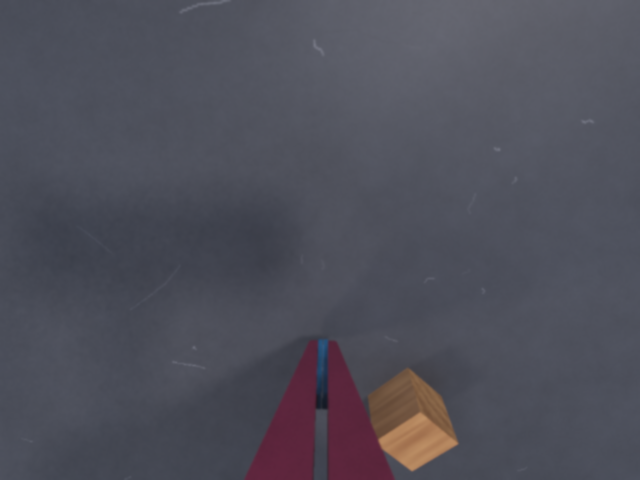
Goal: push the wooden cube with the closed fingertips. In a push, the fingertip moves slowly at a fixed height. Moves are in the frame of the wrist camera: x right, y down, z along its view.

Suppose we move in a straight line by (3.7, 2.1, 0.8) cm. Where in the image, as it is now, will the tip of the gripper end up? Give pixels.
(419, 394)

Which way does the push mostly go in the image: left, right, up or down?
right

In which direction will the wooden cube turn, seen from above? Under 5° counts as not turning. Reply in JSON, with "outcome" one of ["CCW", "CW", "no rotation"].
{"outcome": "CW"}

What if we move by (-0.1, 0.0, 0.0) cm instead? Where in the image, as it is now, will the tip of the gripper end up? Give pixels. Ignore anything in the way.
(319, 346)

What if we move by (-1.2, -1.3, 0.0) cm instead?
(288, 311)
